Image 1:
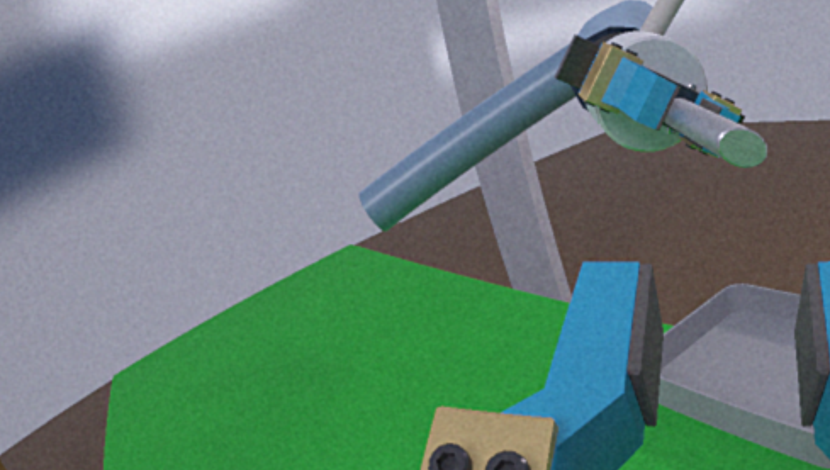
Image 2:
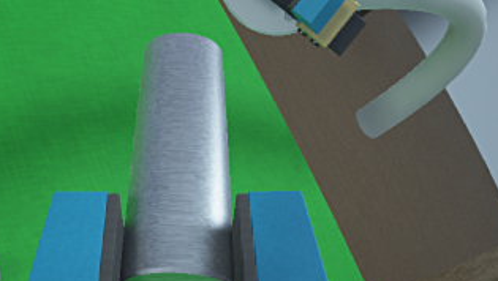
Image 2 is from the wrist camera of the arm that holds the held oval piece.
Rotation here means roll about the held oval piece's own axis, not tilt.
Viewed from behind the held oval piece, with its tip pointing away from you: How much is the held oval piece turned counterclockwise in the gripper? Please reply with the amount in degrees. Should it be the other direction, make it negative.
-4
